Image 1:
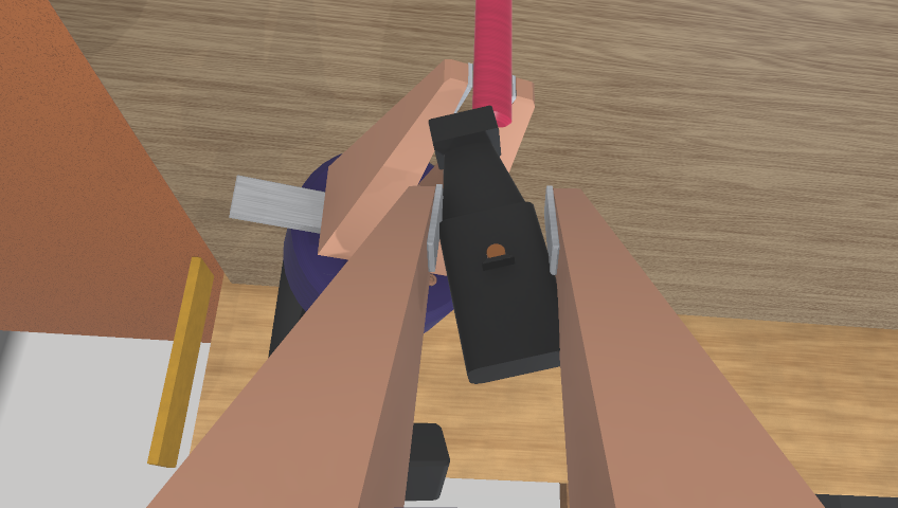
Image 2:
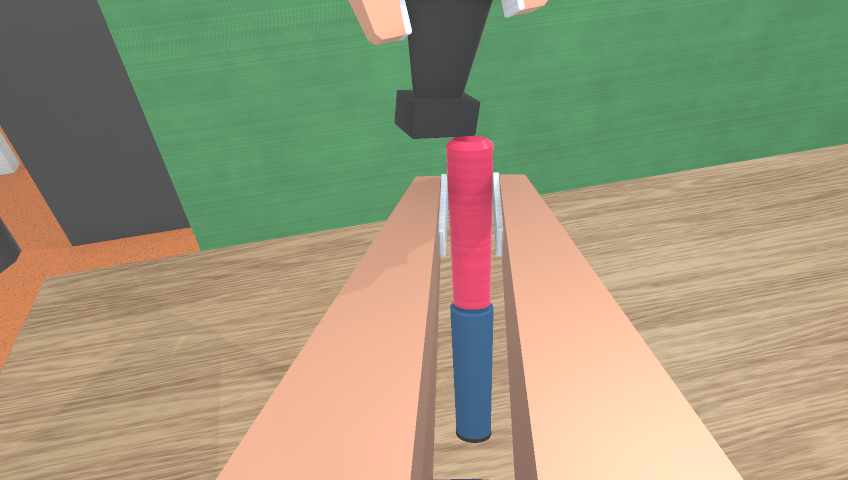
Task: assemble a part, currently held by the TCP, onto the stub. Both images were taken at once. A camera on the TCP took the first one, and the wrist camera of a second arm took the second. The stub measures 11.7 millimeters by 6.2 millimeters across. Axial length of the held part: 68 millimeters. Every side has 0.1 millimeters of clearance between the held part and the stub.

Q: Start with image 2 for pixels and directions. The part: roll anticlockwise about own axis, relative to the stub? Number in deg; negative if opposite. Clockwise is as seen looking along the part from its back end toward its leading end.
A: 29
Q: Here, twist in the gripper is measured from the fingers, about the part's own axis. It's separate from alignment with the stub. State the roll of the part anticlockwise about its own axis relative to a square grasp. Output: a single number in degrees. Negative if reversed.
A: 5
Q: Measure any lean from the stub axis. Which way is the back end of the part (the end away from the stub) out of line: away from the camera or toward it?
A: Away from the camera
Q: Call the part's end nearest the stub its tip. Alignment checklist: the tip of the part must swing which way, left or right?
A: right
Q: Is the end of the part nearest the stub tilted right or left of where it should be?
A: left
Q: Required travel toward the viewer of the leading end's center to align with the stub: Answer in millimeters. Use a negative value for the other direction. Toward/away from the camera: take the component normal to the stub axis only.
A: -0.3
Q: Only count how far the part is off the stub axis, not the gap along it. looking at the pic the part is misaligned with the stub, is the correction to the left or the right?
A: to the right
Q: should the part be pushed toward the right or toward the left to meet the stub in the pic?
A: toward the right
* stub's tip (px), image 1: (491, 122)
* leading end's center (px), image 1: (462, 126)
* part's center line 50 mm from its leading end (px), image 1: (503, 291)
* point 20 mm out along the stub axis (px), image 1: (490, 188)
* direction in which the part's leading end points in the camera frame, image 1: [-0.18, -0.85, 0.50]
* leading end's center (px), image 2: (434, 129)
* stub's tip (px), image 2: (469, 138)
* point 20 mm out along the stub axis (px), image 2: (468, 60)
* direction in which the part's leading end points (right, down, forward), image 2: [-0.10, 0.87, 0.48]
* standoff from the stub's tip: 3.1 mm
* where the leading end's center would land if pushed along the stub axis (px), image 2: (435, 140)
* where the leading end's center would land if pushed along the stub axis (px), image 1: (462, 116)
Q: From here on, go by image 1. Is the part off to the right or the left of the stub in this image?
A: The left
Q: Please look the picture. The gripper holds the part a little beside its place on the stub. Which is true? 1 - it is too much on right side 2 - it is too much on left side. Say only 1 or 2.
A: 2
